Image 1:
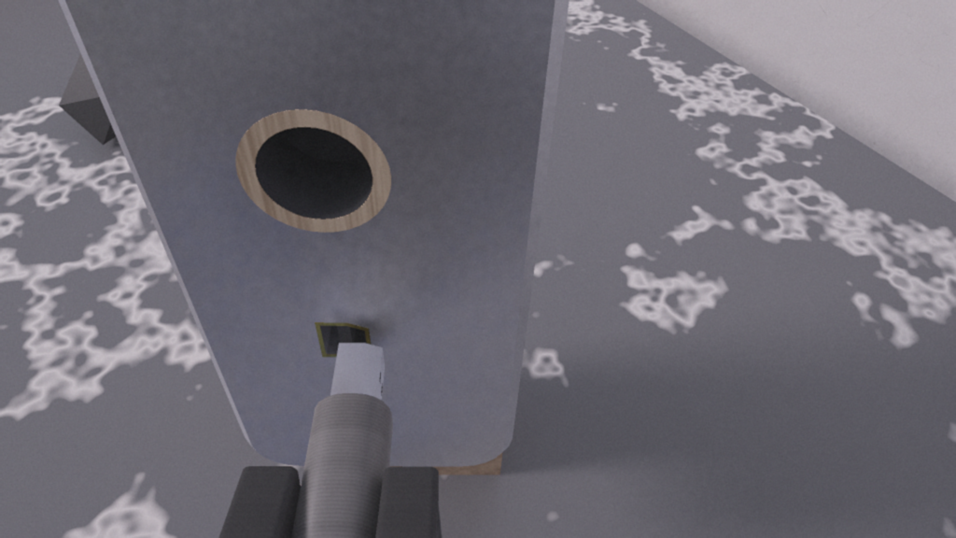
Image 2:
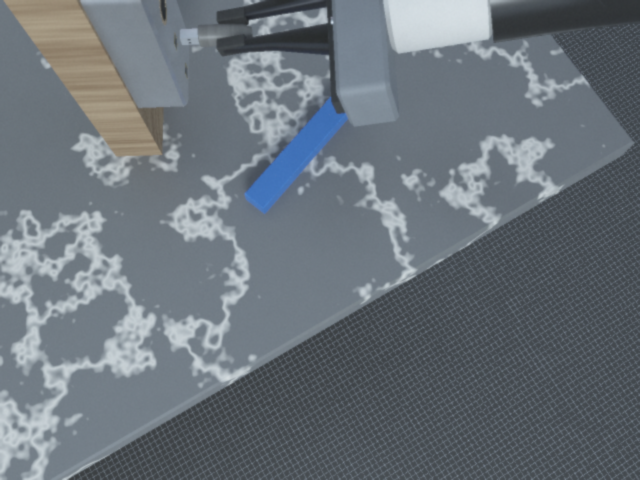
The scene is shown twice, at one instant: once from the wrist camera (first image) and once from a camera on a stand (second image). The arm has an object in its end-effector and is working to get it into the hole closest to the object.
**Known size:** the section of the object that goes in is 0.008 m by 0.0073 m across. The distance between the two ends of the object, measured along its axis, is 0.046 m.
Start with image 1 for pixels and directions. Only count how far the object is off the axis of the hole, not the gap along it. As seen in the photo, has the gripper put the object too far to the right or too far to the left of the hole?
It has put it too far to the right.

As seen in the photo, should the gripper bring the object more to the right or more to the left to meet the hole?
It should bring it more to the left.

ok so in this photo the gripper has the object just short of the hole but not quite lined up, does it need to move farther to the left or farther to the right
farther to the left
